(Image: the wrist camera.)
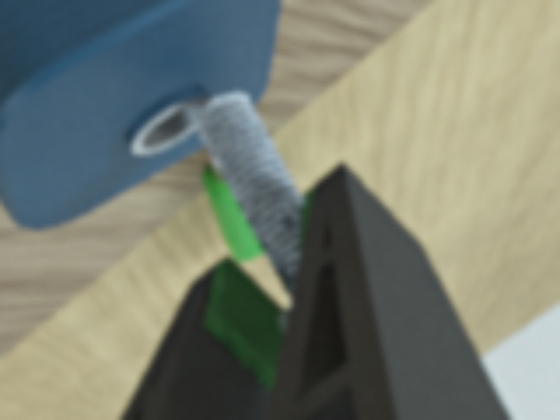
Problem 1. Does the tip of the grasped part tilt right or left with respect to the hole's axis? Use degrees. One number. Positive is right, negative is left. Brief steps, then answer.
Tip at [219, 109]
20 mm back along its center line: [291, 240]
If it were straight, that would be at [306, 235]
The difference has a component of 15.3 px left
At about 8.01 px/mm, that's 15.3 / 8.01 = 1.9 mm
Its tail end leans asin(1.9 / 20) = 5° that way, so its tip points right
Answer: +5
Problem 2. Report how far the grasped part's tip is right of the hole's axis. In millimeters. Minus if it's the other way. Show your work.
Tip at [219, 109], hole at [173, 125]
Gap along the axis ≈ 0.6 mm
Pushed straight in, it lands at [217, 105]
Its miss has a component of 47.3 px right
Scale that way ≈ 7.86 px/mm
Offset = 47.3 / 7.86 = 6.0 mm
Answer: +6.0
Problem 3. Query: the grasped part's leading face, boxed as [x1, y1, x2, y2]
[193, 91, 246, 126]
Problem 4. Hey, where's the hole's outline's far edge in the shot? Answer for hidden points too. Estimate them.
[180, 135]
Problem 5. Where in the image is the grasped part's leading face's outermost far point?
[225, 119]
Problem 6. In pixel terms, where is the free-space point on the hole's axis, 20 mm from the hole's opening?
[260, 254]
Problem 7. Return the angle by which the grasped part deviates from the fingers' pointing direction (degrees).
52°
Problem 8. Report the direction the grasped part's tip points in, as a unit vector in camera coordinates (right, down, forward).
[-0.47, -0.83, 0.29]
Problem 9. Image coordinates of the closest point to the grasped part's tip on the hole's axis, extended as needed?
[176, 129]
